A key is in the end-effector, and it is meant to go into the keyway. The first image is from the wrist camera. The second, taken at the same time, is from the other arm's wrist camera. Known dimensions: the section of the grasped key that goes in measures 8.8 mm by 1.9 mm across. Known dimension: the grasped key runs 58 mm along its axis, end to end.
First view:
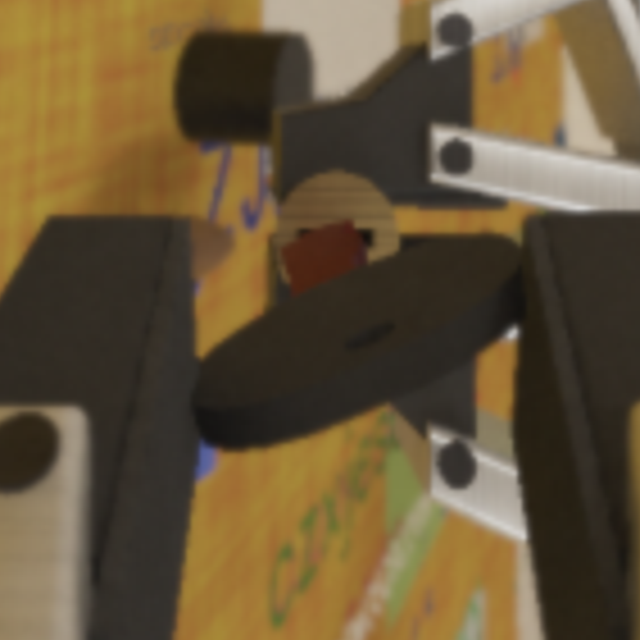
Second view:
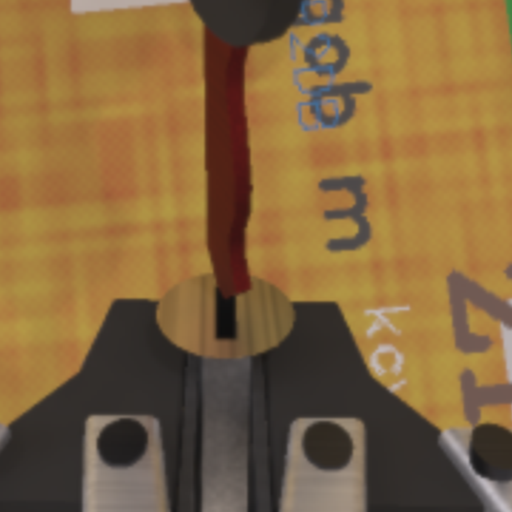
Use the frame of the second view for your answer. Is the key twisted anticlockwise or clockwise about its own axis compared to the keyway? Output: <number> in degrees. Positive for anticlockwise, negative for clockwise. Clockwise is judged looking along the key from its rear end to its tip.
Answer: 21

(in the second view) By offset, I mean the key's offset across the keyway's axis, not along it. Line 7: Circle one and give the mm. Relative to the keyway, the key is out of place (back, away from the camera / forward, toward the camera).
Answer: Back, away from the camera, 2.2 mm

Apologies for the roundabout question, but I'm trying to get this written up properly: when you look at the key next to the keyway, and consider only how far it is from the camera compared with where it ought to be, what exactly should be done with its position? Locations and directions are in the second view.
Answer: Move it closer to the camera

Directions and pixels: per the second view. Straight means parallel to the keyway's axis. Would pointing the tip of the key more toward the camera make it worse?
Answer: No

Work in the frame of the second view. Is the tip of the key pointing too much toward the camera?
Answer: No

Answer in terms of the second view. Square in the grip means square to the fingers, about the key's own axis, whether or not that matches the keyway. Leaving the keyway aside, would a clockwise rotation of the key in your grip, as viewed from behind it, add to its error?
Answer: No

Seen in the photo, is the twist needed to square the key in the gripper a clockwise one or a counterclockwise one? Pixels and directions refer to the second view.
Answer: It's a clockwise twist.

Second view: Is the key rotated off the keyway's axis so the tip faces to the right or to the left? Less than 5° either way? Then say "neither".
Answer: neither

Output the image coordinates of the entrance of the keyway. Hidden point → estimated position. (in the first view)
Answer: [336, 239]

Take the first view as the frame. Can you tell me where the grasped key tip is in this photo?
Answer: [317, 237]

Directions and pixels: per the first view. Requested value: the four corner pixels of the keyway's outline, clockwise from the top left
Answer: [297, 229], [375, 228], [375, 249], [296, 250]

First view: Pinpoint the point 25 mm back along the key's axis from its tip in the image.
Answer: [338, 280]

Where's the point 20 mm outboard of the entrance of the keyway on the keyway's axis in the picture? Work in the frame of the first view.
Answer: [333, 268]

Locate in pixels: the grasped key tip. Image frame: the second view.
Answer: [228, 288]

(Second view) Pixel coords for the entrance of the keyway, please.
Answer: [225, 311]

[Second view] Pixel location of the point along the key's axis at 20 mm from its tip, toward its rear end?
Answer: [228, 126]

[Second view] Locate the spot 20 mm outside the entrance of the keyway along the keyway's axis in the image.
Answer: [227, 137]

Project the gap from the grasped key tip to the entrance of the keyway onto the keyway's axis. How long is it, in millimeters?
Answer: 1.2 mm

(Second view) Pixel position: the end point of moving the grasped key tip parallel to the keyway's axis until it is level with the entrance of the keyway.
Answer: [228, 298]

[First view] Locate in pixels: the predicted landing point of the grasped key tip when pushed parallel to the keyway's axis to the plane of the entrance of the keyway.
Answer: [317, 236]

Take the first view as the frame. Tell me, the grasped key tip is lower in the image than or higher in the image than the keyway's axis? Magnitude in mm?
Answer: 0.4 mm higher
